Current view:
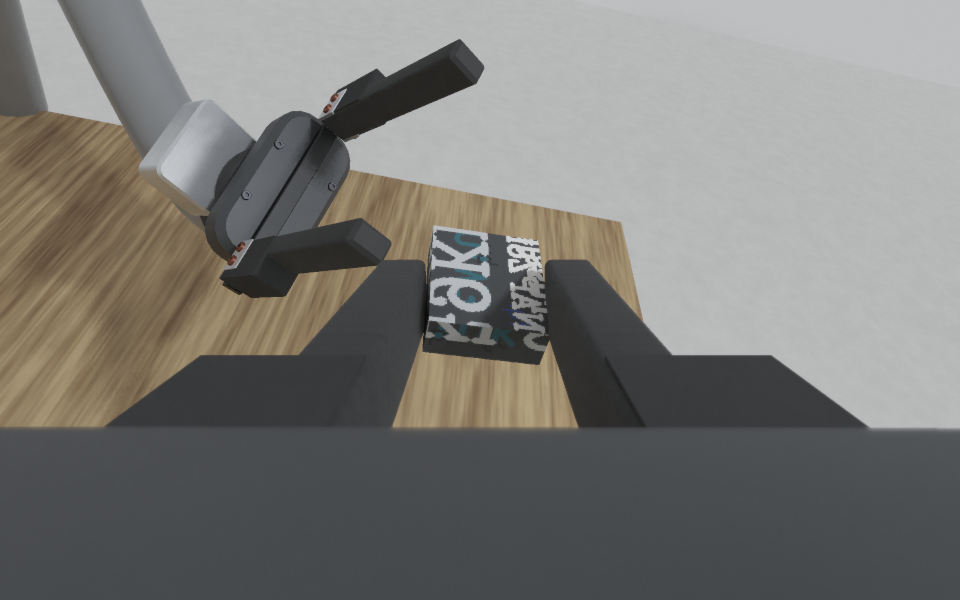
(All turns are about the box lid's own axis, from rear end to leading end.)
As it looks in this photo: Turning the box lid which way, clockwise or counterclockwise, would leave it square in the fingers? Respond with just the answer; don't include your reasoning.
counterclockwise
